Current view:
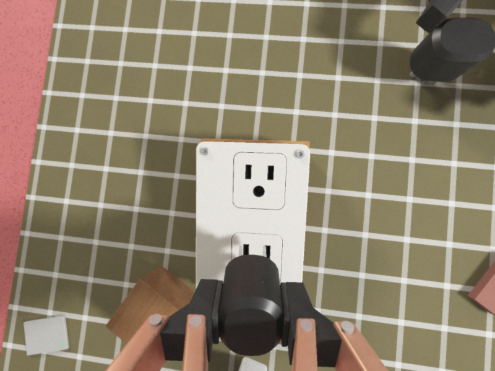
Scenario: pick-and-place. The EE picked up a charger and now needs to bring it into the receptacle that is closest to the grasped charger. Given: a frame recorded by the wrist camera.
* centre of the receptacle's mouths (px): (256, 259)
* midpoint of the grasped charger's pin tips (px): (252, 257)
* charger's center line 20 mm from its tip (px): (251, 285)
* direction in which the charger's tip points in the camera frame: [0.03, -0.43, 0.90]
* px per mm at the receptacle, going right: 1.7
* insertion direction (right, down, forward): [0.08, -0.14, 0.99]
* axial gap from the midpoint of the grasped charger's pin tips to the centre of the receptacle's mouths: 12 mm
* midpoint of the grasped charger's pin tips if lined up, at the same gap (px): (255, 268)
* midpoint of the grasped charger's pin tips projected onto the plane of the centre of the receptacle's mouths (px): (253, 249)

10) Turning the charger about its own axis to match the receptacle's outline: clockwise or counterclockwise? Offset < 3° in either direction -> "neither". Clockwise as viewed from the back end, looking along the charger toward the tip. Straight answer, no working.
neither

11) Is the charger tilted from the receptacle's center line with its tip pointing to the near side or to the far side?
near side

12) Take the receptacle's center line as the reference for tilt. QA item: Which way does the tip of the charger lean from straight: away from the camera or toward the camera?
The tip leans 17° toward the camera.

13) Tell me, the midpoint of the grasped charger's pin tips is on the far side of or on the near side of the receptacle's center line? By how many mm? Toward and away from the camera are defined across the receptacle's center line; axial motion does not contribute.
near side, 6 mm

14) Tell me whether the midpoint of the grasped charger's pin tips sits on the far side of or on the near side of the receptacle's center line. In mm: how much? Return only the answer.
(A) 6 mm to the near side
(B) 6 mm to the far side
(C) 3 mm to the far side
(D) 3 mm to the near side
A

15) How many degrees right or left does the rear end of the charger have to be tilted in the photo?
5° left.

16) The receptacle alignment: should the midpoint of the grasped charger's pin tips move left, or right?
right

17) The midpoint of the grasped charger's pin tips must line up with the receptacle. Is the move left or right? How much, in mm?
right, 2 mm
